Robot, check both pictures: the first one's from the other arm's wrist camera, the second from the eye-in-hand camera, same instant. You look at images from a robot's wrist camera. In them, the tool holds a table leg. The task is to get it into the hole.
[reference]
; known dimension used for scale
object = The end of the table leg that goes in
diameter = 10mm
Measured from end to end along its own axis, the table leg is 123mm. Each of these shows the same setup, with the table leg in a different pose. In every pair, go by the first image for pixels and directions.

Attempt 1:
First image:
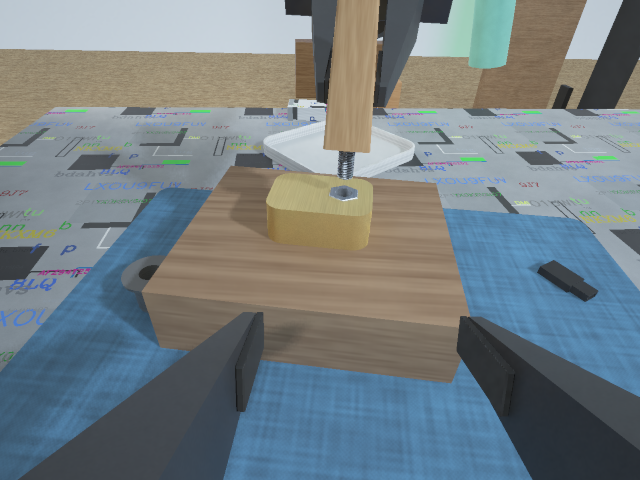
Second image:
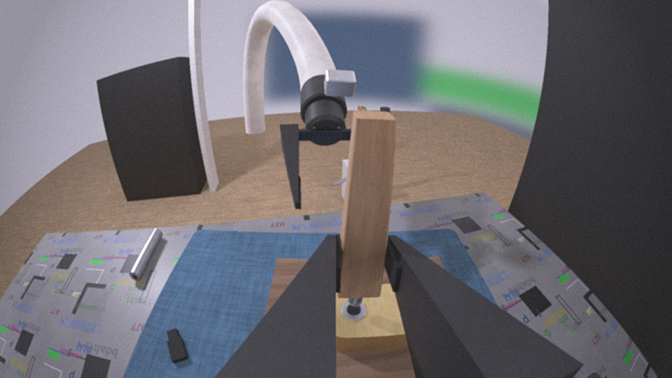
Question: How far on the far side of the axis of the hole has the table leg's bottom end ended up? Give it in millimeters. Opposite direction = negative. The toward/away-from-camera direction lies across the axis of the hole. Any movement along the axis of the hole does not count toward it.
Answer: 0.0
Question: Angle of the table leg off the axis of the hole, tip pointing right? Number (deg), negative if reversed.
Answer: 0
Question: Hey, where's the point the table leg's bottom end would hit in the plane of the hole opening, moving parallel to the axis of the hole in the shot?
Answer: (343, 192)

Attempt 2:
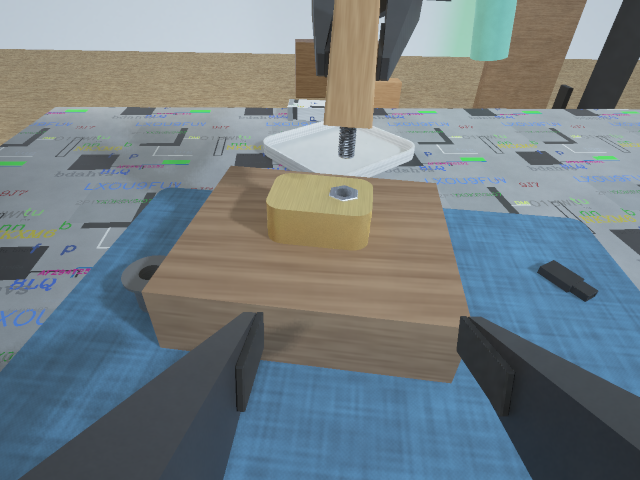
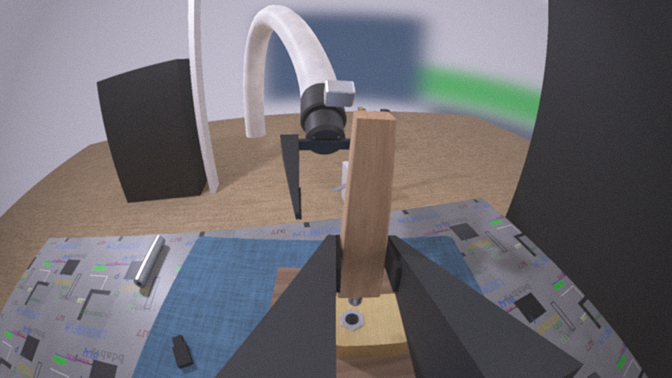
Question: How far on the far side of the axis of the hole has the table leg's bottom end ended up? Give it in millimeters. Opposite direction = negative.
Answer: -0.2
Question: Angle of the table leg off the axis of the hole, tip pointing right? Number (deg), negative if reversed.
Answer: 0
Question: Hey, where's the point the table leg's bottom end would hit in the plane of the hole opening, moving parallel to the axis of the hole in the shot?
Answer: (343, 192)

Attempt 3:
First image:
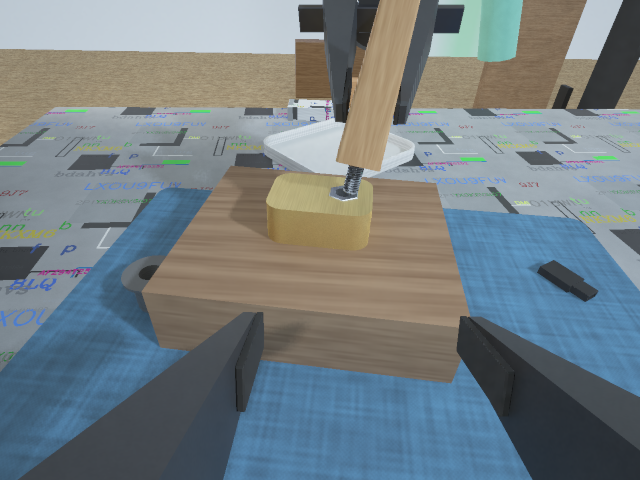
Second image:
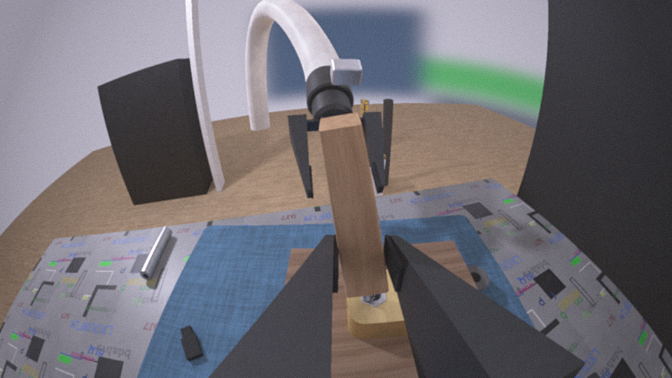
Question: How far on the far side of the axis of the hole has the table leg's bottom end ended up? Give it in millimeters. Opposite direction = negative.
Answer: 0.9
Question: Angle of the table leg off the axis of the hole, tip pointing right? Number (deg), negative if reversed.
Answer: -9
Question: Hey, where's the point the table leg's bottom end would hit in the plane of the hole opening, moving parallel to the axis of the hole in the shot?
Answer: (350, 192)

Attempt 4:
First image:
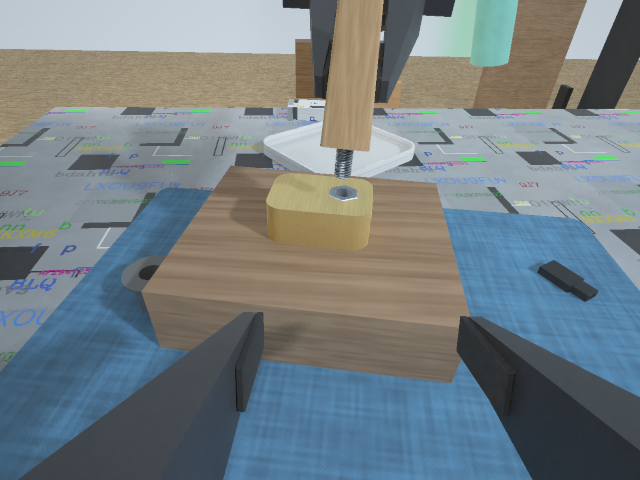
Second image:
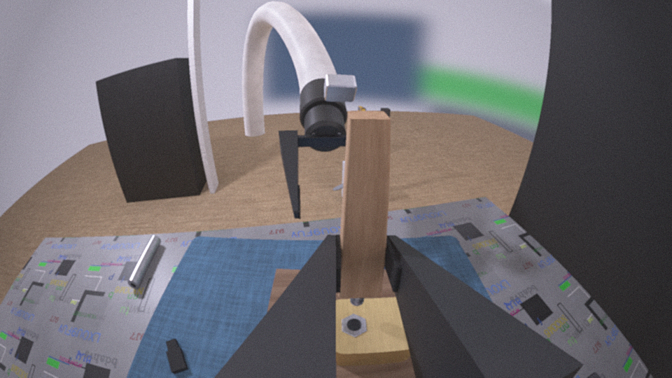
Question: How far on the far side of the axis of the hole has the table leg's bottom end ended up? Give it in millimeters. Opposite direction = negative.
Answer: -10.1
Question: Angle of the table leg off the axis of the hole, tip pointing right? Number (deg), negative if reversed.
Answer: -2
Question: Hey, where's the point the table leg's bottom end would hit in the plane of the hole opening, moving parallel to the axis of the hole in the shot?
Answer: (340, 200)
